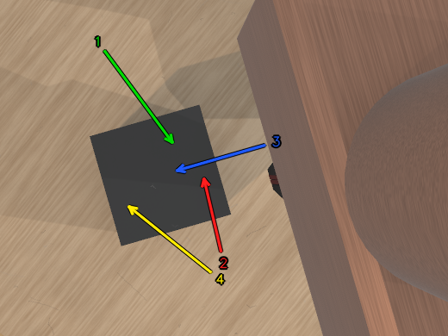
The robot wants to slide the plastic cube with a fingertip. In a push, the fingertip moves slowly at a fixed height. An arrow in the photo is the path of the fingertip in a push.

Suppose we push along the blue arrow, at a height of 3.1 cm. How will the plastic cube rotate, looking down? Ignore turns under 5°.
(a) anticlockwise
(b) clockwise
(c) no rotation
c
